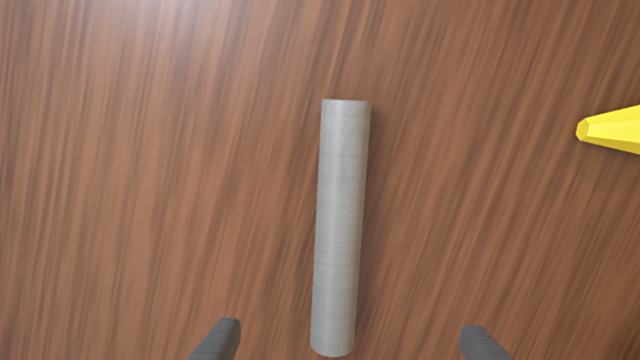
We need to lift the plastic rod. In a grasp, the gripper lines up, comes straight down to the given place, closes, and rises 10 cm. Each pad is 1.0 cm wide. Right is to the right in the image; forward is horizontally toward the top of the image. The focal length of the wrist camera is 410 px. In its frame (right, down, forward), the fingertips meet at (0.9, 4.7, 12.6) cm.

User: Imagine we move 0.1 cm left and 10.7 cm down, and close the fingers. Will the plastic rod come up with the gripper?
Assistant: Yes
